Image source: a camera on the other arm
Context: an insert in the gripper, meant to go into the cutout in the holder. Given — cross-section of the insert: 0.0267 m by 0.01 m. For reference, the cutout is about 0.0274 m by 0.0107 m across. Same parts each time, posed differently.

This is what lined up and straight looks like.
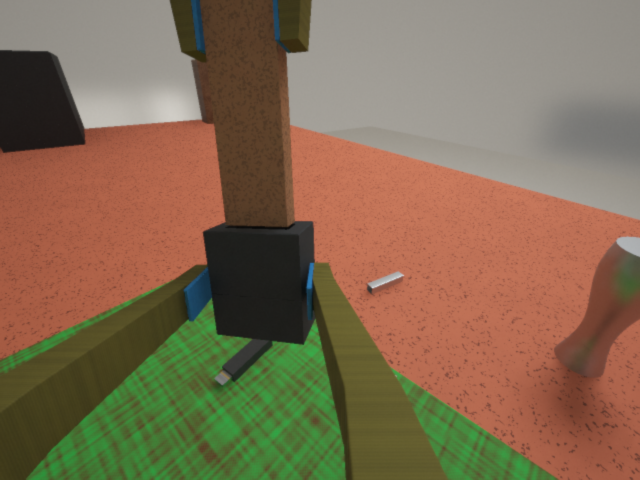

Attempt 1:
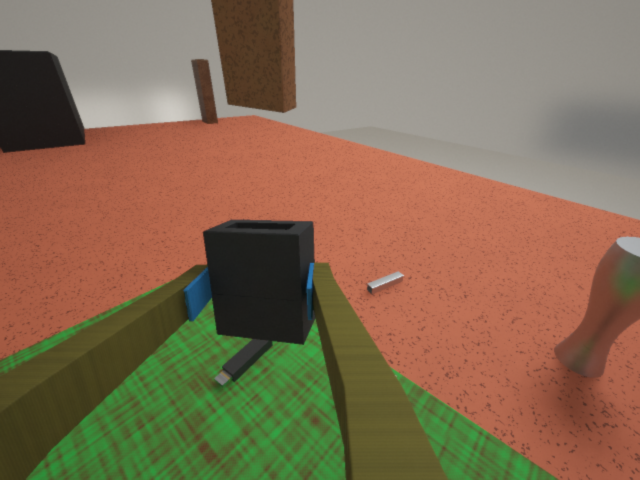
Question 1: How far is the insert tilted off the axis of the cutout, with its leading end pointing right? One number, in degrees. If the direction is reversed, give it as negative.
2
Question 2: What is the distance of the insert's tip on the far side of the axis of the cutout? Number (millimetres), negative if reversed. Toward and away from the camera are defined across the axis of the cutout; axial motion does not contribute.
9.2
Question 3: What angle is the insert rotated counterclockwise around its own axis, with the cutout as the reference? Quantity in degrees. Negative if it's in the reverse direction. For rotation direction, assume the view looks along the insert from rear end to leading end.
-13
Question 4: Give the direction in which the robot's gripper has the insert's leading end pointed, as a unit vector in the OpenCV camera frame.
[-0.02, 0.80, 0.61]

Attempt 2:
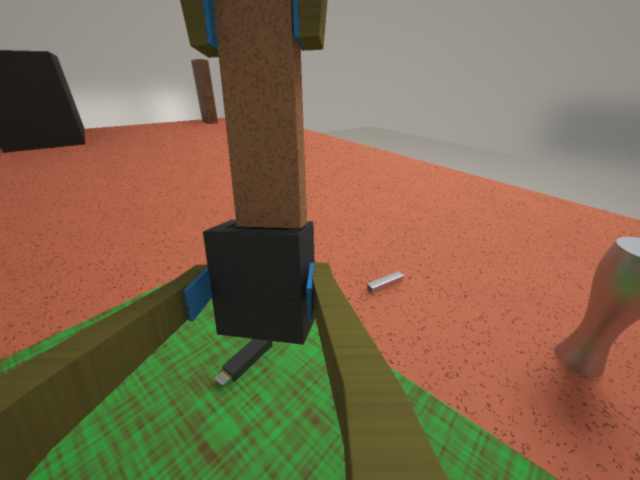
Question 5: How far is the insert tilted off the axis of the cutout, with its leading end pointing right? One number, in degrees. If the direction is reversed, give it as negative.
0
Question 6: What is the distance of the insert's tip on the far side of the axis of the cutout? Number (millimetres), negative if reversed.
-4.2
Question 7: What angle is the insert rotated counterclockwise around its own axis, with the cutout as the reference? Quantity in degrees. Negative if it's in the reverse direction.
0
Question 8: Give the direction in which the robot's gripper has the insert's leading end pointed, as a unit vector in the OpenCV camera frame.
[0.02, 0.96, 0.28]

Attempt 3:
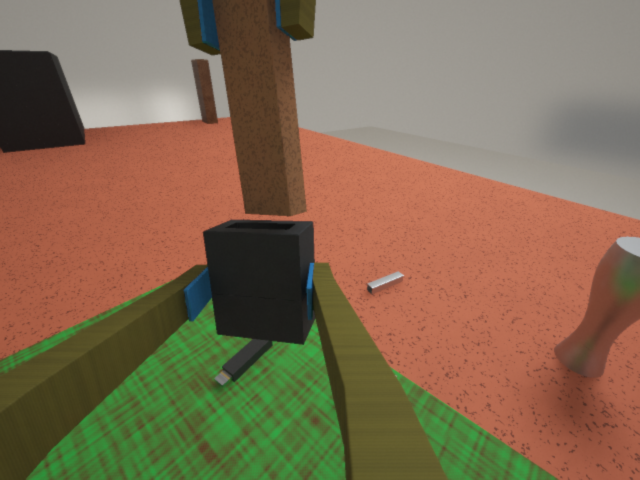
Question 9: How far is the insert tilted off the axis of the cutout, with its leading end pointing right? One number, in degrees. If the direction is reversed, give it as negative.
3
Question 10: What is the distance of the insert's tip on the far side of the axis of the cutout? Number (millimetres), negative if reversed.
0.0
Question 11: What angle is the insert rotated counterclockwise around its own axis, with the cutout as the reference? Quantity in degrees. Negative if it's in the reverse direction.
-24
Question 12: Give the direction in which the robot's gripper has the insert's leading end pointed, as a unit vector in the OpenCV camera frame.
[0.09, 0.96, 0.26]

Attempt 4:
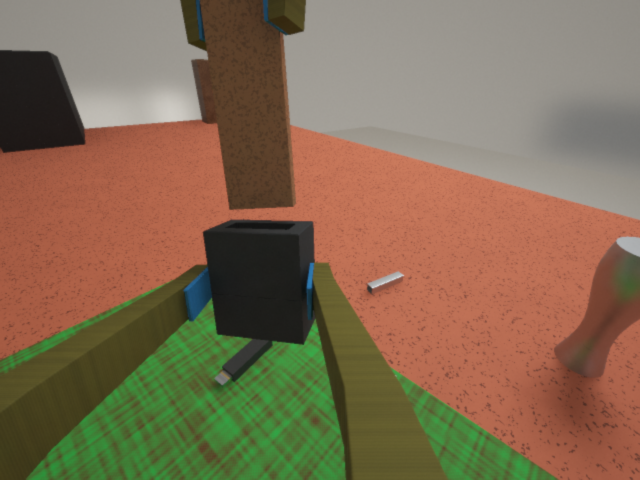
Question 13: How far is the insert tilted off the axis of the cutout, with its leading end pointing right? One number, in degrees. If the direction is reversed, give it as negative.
2
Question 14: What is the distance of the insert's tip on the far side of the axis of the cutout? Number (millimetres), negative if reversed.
5.0
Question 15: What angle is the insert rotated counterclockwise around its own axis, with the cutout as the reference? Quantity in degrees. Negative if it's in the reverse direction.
10
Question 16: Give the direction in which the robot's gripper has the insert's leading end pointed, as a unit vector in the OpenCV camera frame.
[0.05, 0.96, 0.28]
